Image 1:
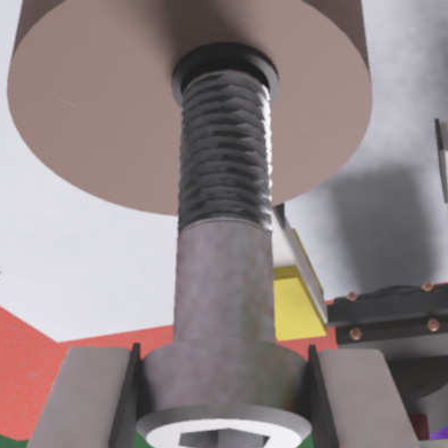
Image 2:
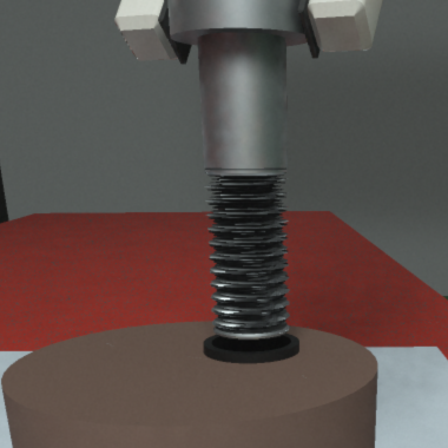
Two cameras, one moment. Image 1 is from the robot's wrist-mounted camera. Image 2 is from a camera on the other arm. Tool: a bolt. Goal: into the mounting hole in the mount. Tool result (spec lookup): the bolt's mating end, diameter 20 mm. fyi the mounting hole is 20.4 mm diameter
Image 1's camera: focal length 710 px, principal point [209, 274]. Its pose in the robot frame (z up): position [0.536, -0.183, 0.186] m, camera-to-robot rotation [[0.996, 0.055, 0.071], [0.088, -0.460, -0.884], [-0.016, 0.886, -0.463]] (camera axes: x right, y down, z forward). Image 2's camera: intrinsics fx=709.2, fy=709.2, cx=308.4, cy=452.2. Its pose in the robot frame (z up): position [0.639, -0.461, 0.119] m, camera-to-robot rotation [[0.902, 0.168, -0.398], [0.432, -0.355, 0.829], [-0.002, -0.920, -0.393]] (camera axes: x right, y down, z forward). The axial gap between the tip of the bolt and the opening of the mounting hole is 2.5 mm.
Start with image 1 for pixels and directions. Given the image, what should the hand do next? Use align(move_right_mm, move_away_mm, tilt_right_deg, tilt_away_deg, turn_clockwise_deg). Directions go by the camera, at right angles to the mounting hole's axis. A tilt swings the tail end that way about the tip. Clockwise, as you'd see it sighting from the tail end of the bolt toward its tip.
align(-0.1, 0.0, 0, 0, 0)
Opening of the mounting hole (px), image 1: [225, 89]
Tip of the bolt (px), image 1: [225, 98]
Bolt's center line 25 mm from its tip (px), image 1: [224, 189]
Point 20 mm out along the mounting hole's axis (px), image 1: [224, 160]
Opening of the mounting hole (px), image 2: [251, 341]
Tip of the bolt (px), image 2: [251, 331]
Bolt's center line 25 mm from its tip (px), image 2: [248, 229]
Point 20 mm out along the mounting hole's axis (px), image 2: [248, 261]
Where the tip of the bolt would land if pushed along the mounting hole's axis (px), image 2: [251, 341]
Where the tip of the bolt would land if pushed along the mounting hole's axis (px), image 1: [225, 89]
